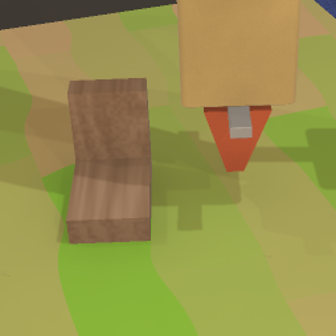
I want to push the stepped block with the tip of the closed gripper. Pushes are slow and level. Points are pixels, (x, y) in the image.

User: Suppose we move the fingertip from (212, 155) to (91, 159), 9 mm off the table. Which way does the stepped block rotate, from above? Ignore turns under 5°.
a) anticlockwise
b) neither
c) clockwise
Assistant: a
